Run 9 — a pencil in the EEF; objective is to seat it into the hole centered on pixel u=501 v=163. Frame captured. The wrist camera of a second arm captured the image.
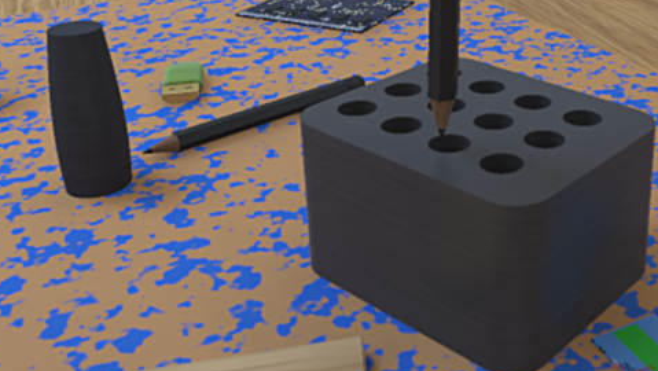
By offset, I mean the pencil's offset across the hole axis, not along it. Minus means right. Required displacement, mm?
-15.1 mm
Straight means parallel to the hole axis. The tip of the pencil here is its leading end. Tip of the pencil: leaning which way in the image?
Left
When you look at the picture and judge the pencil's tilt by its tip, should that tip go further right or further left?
The tip should go further right.
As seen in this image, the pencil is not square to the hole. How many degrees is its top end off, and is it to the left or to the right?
2 degrees, to the right
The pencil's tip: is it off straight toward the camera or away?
Away, by 3°.
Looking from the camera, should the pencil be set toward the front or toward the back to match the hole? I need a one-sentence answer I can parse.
It should be set toward the front.
